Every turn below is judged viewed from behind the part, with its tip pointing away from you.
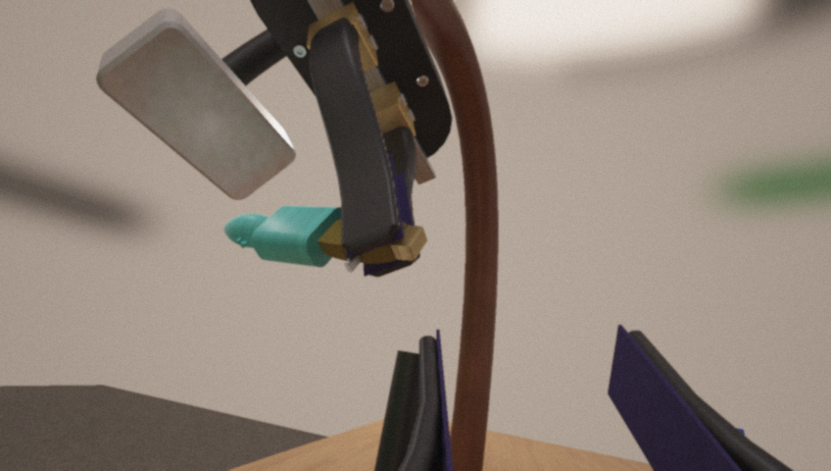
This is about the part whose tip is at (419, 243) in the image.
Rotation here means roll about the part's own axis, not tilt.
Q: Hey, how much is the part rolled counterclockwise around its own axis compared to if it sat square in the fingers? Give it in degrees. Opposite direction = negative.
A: 17
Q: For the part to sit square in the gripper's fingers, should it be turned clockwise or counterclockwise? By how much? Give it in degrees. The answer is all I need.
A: Clockwise, 17°
